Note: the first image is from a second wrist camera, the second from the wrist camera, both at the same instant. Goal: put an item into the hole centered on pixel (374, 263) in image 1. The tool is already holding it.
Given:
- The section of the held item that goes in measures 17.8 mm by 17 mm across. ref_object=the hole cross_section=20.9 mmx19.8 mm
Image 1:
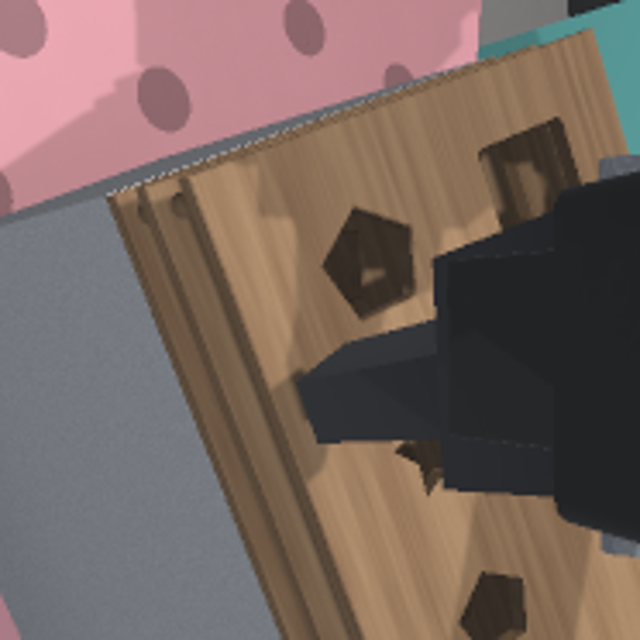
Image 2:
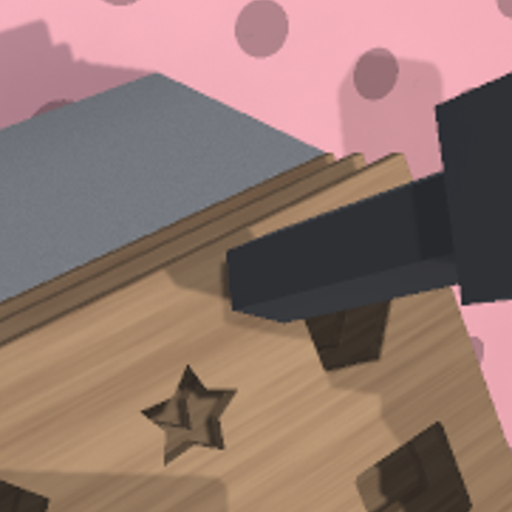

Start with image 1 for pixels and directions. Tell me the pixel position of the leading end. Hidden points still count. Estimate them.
[345, 398]
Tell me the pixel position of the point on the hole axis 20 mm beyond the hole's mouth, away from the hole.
[437, 258]
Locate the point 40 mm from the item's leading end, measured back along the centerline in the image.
[432, 385]
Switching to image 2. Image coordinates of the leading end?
[263, 278]
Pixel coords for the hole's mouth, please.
[350, 324]
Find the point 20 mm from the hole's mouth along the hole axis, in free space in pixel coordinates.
[398, 337]
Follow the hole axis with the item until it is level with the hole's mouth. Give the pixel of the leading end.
[242, 273]
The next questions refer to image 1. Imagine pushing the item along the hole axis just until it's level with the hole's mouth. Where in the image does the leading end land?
[315, 395]
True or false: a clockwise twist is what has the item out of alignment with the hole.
True
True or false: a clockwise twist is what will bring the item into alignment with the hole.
False
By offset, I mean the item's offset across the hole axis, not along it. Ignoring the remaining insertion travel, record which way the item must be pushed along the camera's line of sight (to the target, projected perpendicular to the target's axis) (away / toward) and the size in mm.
Away, 12.6 mm
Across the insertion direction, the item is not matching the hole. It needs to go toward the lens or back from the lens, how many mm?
Back from the lens, 12.6 mm.
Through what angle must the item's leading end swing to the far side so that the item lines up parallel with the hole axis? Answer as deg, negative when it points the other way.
-13
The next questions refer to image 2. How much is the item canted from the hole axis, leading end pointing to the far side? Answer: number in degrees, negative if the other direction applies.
-1
